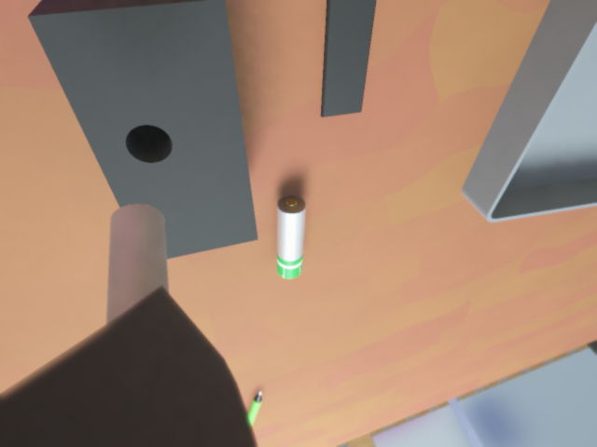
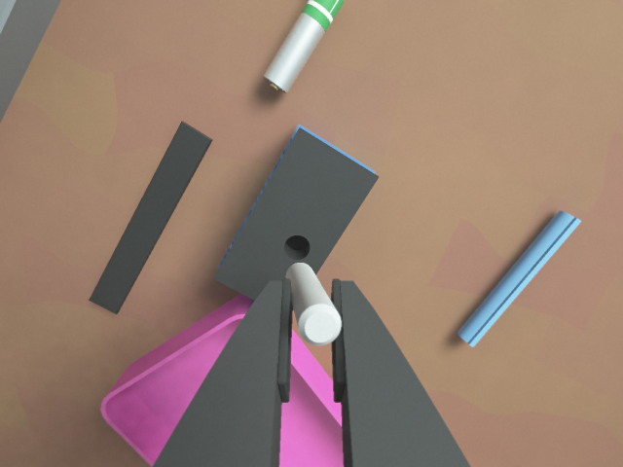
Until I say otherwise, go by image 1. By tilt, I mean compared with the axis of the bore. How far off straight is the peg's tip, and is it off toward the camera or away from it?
10°, toward the camera
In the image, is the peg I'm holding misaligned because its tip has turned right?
No
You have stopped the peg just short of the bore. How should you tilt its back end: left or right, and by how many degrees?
Left, 2°
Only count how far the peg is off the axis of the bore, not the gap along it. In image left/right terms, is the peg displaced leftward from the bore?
Yes
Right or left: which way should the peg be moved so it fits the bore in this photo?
right
